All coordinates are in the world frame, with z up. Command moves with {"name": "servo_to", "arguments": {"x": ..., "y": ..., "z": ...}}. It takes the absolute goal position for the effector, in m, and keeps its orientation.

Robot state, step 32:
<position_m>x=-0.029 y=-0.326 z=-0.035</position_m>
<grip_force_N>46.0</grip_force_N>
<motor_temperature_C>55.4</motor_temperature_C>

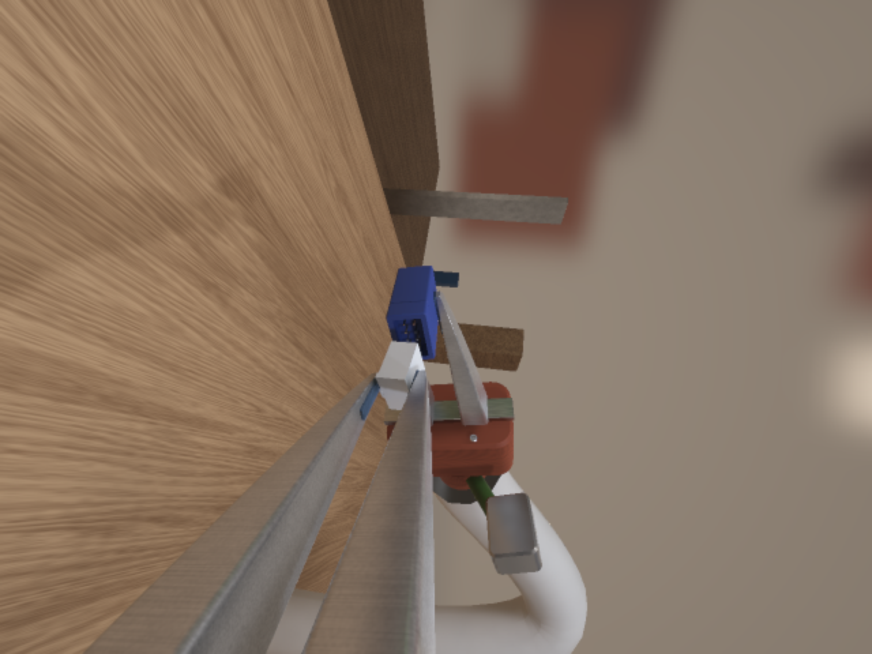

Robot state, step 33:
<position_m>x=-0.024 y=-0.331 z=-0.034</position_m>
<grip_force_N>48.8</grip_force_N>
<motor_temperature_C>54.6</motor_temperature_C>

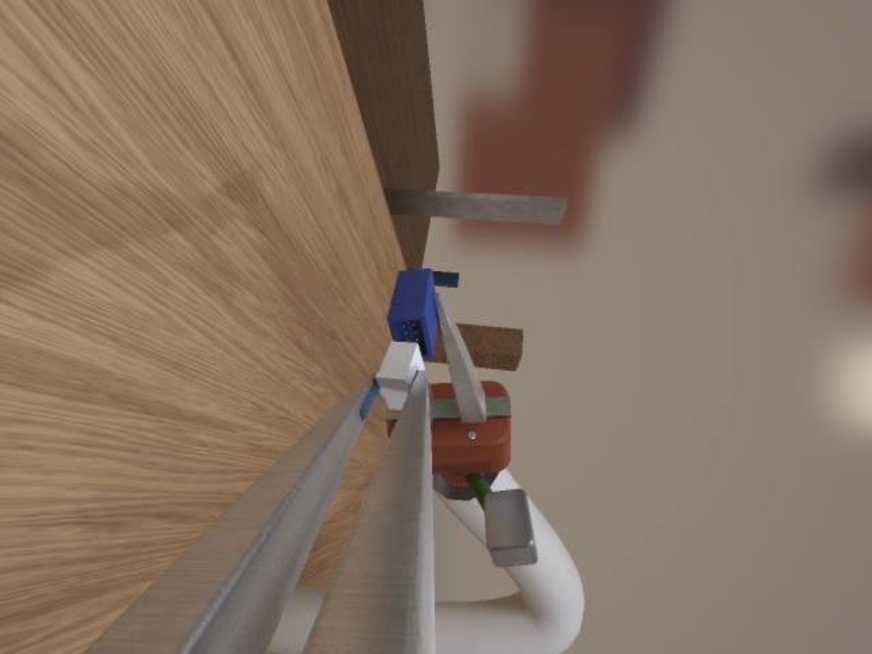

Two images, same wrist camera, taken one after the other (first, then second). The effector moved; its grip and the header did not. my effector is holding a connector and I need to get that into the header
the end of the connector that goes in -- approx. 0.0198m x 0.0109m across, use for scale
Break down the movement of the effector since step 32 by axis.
x=0.005 y=-0.005 z=0.001

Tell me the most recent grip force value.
48.8 N

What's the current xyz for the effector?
x=-0.024 y=-0.331 z=-0.034

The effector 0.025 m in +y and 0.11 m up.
{"name": "servo_to", "arguments": {"x": -0.024, "y": -0.306, "z": 0.076}}
